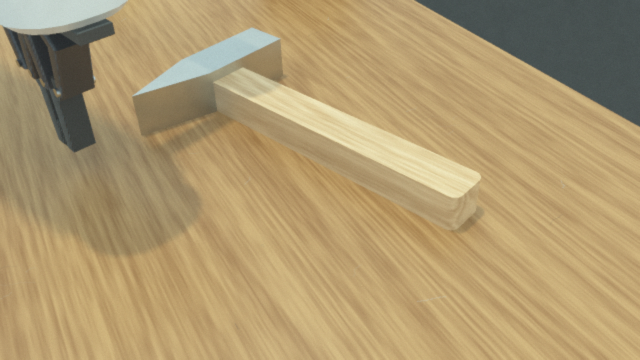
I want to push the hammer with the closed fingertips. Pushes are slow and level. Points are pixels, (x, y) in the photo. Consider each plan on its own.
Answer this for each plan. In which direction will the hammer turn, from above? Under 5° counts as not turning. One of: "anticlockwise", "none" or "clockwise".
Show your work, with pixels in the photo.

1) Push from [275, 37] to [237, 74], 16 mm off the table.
Center of mass: [229, 80]
Looking along the push, its line passes 3 mm left of the center of mass.
That leaves almost no lever to turn it.
Answer: none

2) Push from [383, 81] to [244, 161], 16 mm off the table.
Center of mass: [229, 80]
Looking along the push, its line passes 78 mm left of the center of mass.
Pushing on the left turns it clockwise.
Answer: clockwise

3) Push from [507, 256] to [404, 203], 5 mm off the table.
Center of mass: [229, 80]
Looking along the push, its line passes 18 mm left of the center of mass.
The fingertip meets that side 45° from head-on, so it slides along it, and the force ends up near the center of mass.
Answer: none
